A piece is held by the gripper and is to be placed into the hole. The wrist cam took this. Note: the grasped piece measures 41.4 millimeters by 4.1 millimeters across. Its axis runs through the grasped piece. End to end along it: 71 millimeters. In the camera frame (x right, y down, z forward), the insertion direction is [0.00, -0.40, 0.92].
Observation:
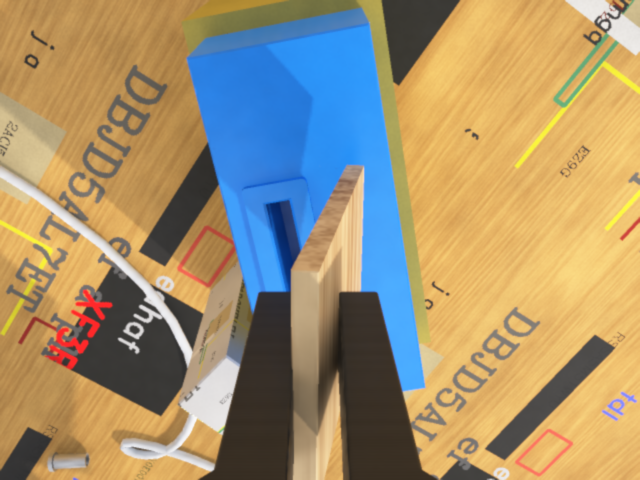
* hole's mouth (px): (294, 277)
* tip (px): (353, 247)
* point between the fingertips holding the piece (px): (318, 330)
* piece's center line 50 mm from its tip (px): (324, 337)
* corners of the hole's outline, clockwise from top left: (265, 204), (289, 200), (320, 344), (298, 348)
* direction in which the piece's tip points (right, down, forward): [0.15, -0.30, 0.94]
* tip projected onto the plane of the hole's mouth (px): (352, 232)
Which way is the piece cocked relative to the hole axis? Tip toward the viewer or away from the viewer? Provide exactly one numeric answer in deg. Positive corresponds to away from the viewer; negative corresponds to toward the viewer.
6
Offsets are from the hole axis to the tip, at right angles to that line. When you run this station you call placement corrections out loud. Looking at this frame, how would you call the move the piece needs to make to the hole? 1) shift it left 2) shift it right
1
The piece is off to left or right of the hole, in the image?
Right
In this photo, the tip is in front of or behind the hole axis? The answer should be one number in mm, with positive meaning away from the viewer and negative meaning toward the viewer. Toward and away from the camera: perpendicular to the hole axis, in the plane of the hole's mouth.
-12.8
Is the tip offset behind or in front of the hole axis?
in front
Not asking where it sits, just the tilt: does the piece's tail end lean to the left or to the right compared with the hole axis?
left
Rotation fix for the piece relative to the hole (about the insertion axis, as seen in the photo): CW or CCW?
CCW
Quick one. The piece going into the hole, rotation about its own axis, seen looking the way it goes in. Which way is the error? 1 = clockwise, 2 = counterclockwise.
1
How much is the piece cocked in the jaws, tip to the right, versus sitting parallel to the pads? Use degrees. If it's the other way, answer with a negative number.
9
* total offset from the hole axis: 19.9 mm
